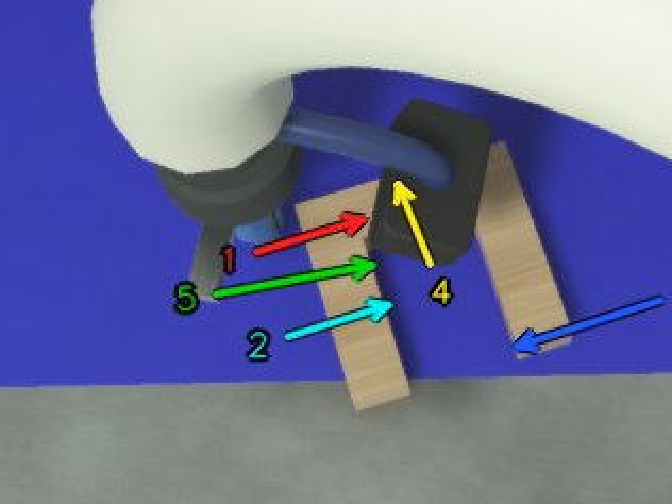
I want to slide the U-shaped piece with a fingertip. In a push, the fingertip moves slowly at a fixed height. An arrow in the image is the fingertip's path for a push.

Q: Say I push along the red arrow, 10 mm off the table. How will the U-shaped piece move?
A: It slides, and turns clockwise by about 15° (seen from above).
